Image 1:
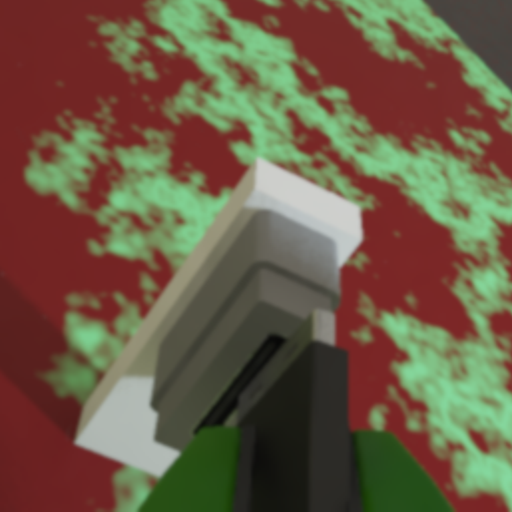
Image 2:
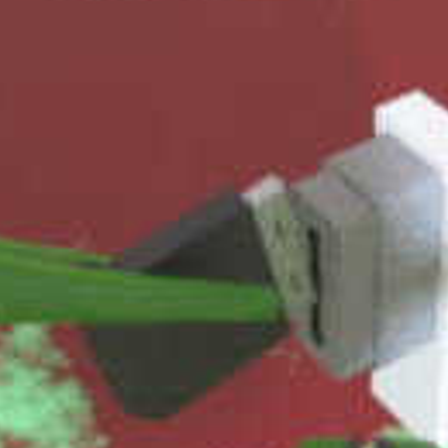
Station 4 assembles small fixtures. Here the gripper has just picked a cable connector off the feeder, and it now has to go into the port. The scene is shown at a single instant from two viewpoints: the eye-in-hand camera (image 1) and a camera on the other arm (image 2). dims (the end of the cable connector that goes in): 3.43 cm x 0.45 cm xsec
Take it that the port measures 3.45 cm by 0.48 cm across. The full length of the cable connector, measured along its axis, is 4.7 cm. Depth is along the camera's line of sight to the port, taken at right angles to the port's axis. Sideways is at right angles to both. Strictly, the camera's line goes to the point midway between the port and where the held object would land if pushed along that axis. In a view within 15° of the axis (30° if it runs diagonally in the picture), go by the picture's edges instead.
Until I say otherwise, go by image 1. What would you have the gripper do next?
Swing the cable connector's back end 10° toward the viewer, pivoting on its leading end. Roll it 4° clockwise, as seen from its back end. Shift the cable connector 9 mm to the left and 15 mm away from the viewer. Then guide it straight in.
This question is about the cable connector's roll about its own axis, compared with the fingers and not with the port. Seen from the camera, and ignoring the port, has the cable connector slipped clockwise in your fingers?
Yes
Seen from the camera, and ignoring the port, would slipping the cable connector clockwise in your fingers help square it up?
No
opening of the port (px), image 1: (239, 388)
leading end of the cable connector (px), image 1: (284, 357)
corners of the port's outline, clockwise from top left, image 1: (271, 331), (292, 340), (209, 442), (189, 434)
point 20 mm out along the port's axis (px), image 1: (233, 474)
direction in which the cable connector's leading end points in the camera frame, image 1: [0.05, -0.61, 0.79]
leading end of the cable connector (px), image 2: (295, 240)
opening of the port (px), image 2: (315, 288)
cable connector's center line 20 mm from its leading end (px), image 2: (214, 294)
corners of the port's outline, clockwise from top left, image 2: (307, 221), (320, 234), (323, 349), (311, 337)
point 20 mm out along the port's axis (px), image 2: (234, 327)
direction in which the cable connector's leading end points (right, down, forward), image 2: [0.77, -0.45, 0.46]
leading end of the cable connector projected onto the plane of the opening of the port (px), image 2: (316, 231)
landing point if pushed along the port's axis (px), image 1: (285, 338)
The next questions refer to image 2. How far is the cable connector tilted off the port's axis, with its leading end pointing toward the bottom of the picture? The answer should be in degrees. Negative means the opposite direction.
-8
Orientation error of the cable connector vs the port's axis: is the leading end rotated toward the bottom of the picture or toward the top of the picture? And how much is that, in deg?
8° up
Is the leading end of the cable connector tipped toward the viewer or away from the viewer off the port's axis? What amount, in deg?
5° toward
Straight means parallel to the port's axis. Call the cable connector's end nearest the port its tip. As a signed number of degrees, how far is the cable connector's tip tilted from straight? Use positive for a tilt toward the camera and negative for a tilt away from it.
+5°
